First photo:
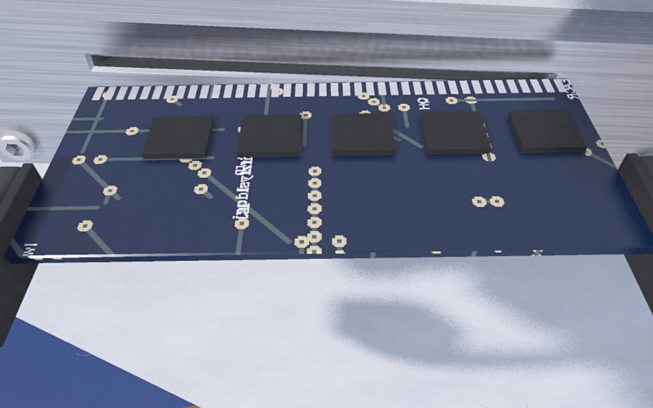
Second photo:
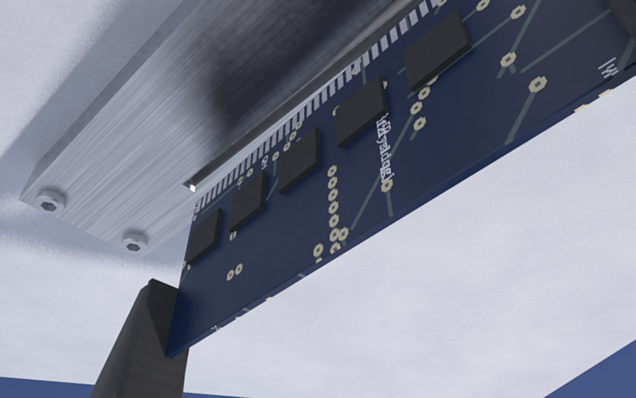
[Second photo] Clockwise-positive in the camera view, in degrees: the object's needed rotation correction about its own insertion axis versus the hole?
4°
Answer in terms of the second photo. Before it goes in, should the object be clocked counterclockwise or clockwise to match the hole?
clockwise
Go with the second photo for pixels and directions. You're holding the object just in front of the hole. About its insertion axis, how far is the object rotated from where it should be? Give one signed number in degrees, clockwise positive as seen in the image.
-4°
